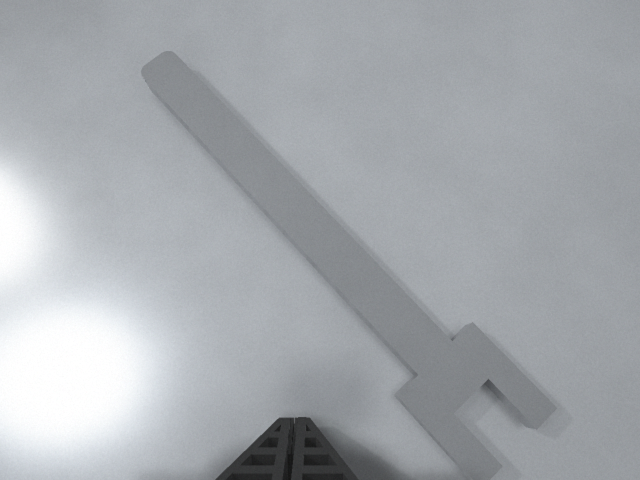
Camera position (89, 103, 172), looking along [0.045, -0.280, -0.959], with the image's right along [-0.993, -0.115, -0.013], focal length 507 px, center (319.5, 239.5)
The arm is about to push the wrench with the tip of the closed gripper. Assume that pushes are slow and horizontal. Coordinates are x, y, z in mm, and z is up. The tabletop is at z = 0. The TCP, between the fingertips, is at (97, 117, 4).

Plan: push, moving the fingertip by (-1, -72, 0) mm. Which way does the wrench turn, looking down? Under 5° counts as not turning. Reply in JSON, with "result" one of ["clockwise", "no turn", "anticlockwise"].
{"result": "no turn"}
